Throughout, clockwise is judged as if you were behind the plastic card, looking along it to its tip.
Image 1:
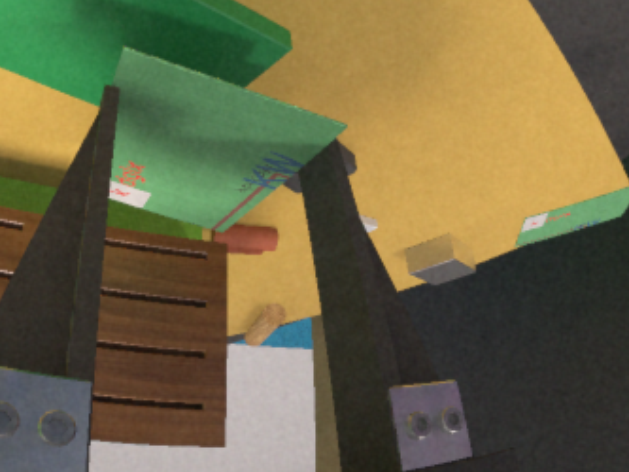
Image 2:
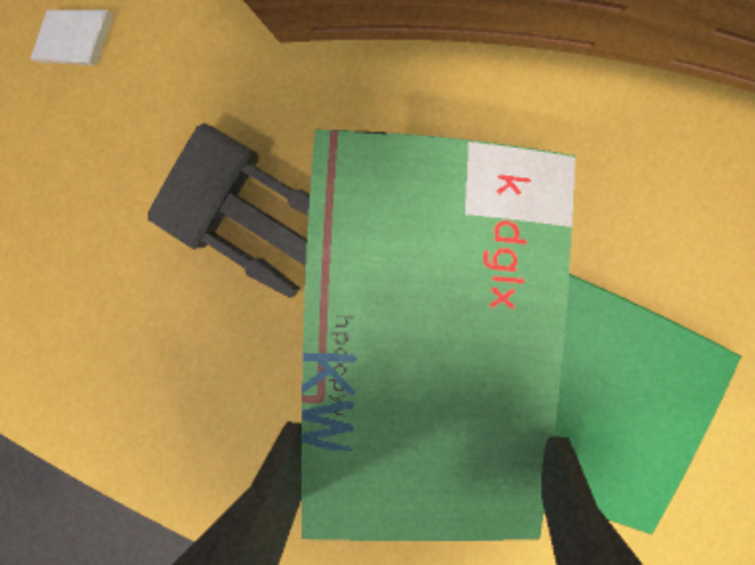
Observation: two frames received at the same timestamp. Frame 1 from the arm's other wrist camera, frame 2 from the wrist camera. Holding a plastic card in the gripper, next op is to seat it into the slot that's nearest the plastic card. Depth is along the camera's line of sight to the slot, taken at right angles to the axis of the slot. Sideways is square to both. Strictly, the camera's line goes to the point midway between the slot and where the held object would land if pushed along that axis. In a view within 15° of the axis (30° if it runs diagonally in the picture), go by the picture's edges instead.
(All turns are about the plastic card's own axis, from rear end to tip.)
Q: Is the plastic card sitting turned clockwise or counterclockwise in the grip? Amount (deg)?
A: Clockwise, 9 deg
